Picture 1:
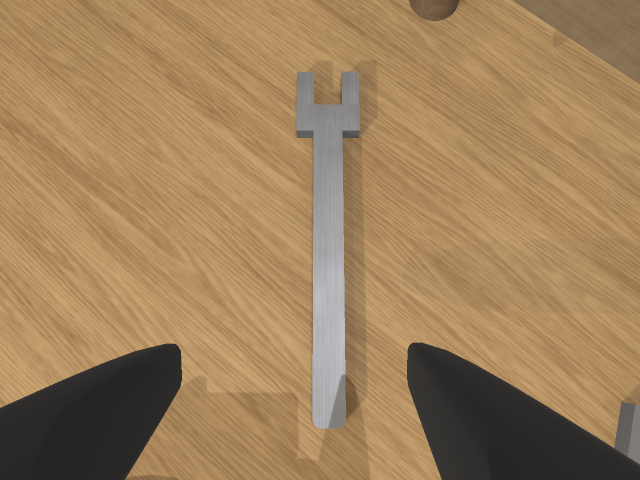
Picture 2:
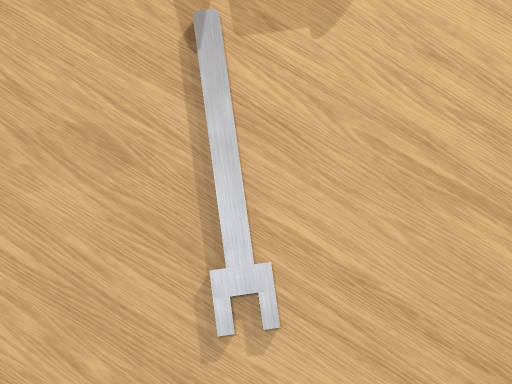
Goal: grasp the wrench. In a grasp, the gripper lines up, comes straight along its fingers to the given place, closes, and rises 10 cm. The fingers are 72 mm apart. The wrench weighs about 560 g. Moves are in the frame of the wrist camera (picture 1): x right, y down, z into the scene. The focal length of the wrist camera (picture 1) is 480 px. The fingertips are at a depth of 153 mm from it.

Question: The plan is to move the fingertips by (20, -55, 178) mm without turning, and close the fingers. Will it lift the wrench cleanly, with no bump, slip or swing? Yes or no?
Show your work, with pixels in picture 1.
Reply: Open fingertips: (284, 217) and (389, 217)
Their height above the table: 10 mm
Way in: clear.
The fingers overlap it by 5 mm from their tips.
Width at the pads: 20 mm
Once gripped, the pads press on it head-on.
Weight: about 560 g
Center of mass: (328, 219)
The pads can hold that.
Answer: Yes
